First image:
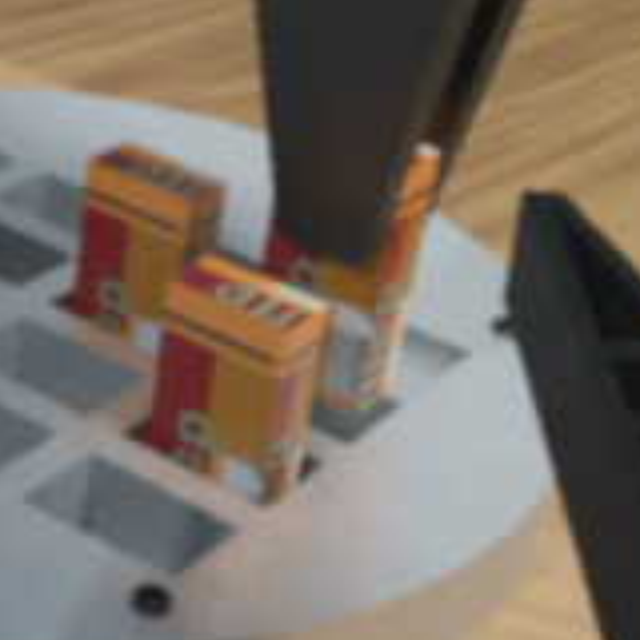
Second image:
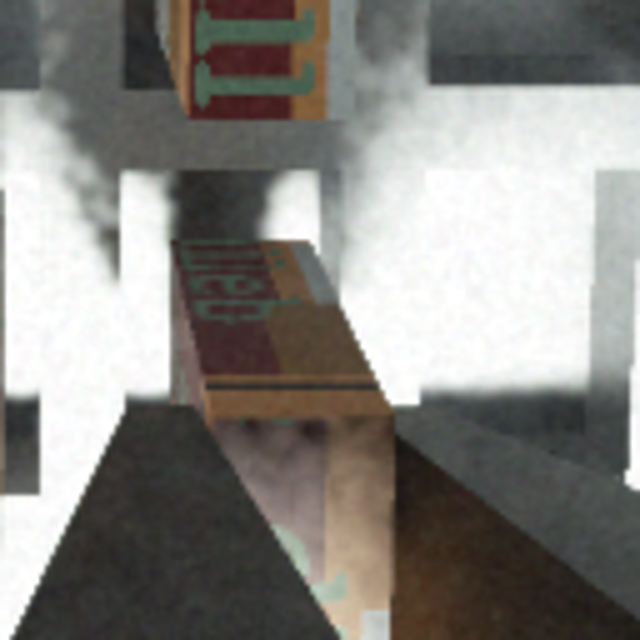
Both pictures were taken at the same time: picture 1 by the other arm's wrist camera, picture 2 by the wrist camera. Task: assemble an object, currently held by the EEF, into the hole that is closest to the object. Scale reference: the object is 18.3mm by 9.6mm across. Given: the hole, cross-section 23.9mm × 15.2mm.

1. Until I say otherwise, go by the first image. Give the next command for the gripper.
It's lined up and straight, so guide it straight in.
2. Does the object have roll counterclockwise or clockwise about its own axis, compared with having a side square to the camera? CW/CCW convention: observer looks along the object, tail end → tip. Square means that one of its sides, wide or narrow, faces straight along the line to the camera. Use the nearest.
Clockwise
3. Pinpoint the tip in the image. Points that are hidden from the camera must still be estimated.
(317, 376)
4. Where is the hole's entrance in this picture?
(304, 391)
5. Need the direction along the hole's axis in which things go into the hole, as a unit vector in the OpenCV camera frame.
[-0.09, 0.88, 0.47]
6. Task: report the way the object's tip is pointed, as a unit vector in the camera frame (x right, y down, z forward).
[-0.09, 0.88, 0.47]
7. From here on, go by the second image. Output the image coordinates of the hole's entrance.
(230, 335)
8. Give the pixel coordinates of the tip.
(238, 367)
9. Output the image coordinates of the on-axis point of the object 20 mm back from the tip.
(268, 468)
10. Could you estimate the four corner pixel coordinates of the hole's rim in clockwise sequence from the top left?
(123, 171), (342, 169), (335, 494), (123, 496)
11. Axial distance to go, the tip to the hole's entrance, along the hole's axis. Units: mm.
3.0 mm
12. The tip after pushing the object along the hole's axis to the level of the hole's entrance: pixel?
(234, 354)
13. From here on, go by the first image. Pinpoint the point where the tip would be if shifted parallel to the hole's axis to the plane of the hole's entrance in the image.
(314, 394)
